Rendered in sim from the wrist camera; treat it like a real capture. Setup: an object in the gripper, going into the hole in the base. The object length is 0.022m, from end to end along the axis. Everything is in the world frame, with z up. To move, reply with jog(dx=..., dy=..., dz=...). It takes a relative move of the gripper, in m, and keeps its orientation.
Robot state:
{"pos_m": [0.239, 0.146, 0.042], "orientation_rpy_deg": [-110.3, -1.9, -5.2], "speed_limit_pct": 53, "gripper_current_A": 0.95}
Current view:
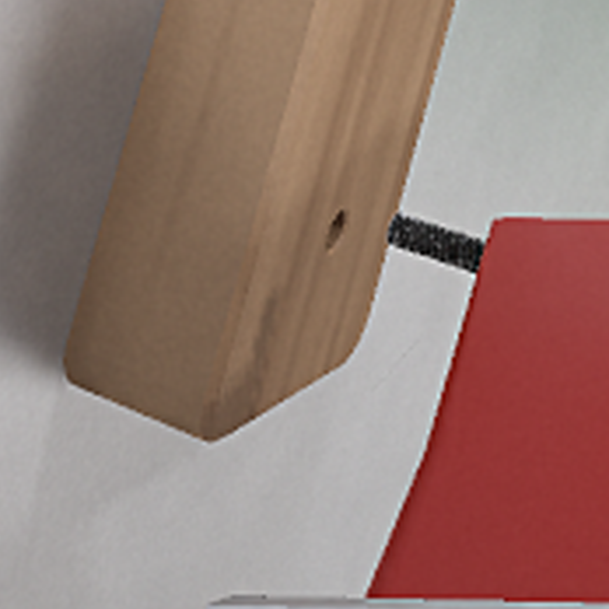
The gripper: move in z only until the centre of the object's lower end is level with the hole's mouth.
jog(dx=0.000, dy=0.000, dz=-0.010)

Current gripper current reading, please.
0.95 A
